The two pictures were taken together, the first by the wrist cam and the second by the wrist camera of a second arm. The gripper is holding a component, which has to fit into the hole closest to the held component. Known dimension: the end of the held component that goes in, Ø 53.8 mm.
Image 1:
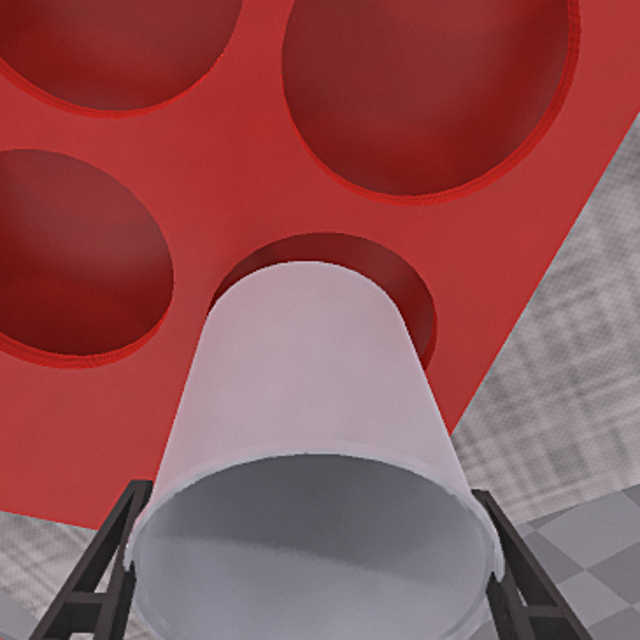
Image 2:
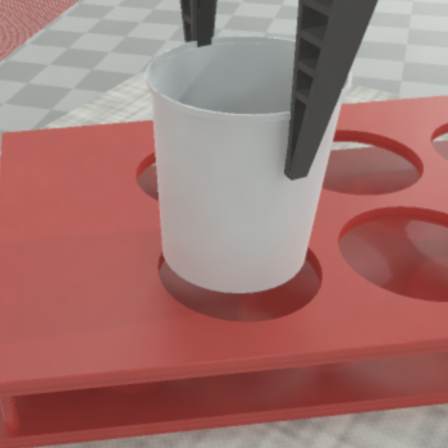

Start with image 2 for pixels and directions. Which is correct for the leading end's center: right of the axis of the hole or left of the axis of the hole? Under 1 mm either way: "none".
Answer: Left

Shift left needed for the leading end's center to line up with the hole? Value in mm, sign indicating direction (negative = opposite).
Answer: -2.8

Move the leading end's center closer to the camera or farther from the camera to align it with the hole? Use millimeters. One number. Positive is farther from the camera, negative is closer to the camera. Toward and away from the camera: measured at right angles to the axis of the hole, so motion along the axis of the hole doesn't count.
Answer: -3.7

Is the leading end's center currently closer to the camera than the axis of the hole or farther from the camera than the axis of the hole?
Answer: Farther
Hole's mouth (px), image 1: (320, 338)
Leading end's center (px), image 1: (303, 353)
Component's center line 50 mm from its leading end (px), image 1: (308, 499)
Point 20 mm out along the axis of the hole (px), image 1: (324, 384)
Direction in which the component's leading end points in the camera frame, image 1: [0.02, -0.54, 0.84]
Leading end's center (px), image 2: (232, 247)
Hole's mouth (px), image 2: (238, 267)
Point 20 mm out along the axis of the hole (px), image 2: (242, 223)
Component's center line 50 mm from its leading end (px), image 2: (242, 127)
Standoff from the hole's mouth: 6.3 mm
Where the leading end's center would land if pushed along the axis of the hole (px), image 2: (231, 260)
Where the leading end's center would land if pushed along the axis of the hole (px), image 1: (303, 339)
